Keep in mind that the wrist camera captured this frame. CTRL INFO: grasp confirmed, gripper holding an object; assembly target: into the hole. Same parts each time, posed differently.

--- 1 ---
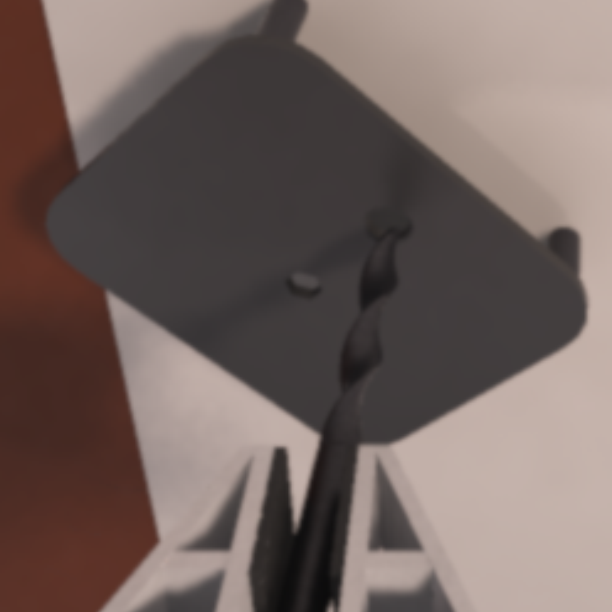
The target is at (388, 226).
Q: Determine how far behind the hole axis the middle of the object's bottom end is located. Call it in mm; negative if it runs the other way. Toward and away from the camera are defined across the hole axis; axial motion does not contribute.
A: 0
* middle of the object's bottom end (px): (389, 238)

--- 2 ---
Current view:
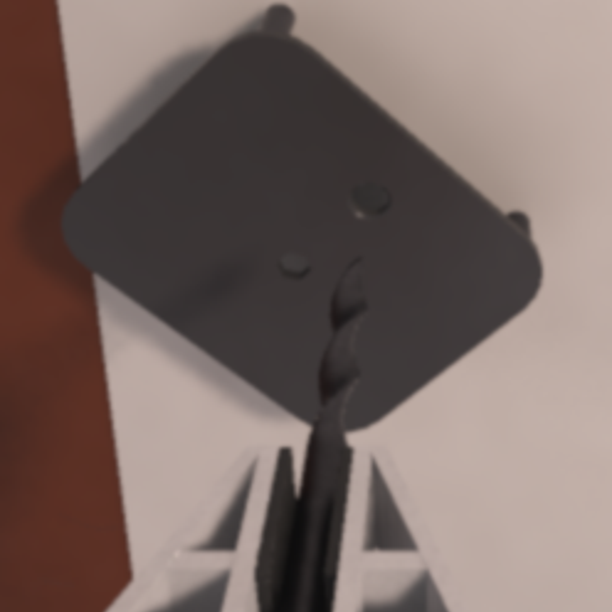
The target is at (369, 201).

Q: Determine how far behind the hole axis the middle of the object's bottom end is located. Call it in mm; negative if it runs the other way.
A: -4
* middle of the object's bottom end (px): (354, 270)

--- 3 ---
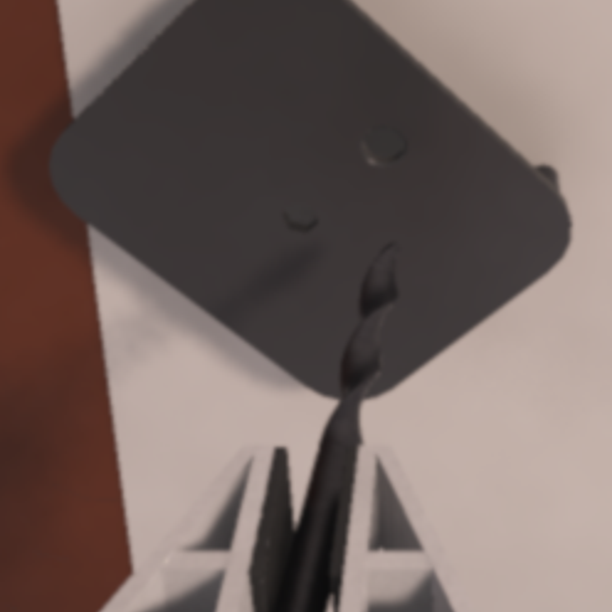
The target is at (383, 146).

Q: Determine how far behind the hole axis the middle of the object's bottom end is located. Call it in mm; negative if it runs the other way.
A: 8
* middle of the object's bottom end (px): (389, 254)

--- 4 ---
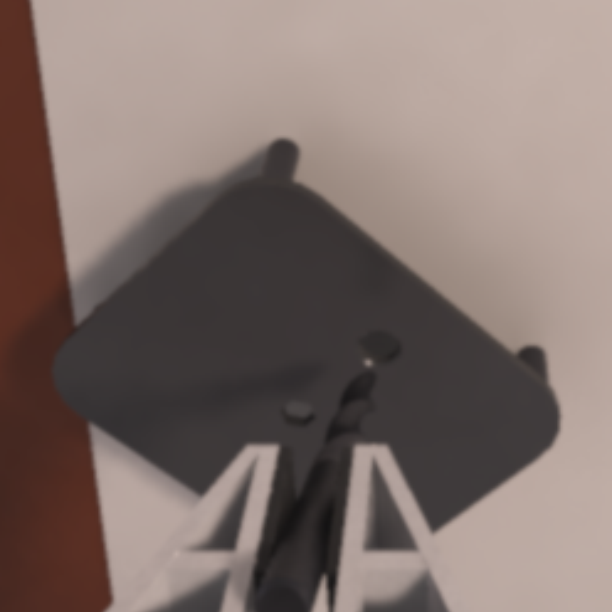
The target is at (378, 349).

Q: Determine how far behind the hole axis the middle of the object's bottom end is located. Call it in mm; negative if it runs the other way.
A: -2
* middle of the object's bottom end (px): (364, 386)
